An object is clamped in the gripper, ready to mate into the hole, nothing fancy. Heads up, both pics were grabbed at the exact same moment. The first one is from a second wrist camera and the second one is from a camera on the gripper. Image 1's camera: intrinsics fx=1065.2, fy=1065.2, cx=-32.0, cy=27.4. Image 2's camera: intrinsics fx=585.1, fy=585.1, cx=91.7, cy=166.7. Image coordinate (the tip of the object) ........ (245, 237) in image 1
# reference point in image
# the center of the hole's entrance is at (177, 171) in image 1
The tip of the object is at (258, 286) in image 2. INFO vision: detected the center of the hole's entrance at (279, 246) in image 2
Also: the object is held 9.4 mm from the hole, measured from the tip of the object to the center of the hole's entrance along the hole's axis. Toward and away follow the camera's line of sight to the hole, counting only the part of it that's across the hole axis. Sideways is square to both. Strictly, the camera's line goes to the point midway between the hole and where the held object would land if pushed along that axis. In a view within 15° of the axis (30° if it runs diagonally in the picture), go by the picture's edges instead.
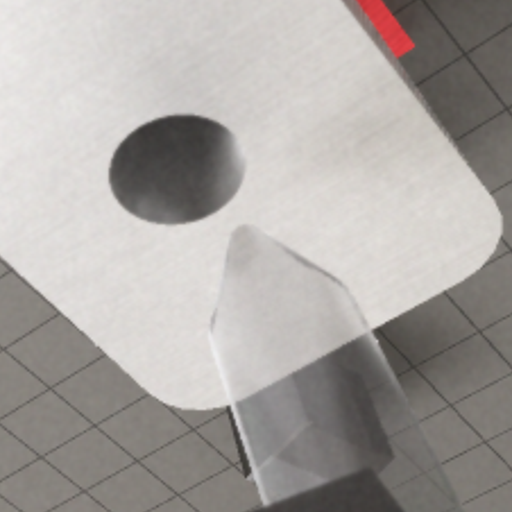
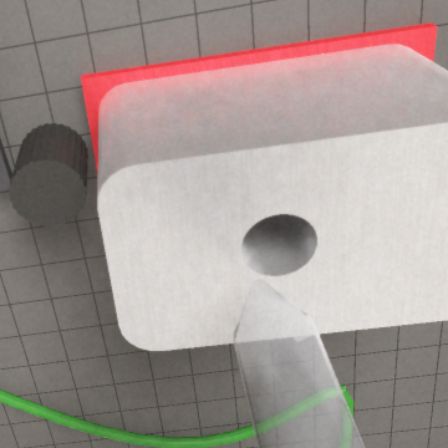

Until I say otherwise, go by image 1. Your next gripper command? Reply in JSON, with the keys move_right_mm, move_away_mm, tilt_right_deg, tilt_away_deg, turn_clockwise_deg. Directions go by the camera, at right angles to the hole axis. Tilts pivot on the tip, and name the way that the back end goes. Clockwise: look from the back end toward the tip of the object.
{"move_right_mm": -5.8, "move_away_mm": -5.5, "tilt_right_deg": -3, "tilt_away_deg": -1, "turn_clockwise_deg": 0}

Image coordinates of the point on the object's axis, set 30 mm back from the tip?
(327, 431)

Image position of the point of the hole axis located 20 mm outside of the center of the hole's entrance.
(206, 275)

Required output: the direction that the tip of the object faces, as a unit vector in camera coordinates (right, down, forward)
[-0.05, -0.48, 0.88]

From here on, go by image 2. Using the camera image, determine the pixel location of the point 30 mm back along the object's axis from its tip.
(293, 395)

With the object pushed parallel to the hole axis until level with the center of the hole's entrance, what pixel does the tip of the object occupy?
(249, 261)

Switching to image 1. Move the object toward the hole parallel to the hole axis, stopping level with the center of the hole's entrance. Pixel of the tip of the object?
(229, 190)
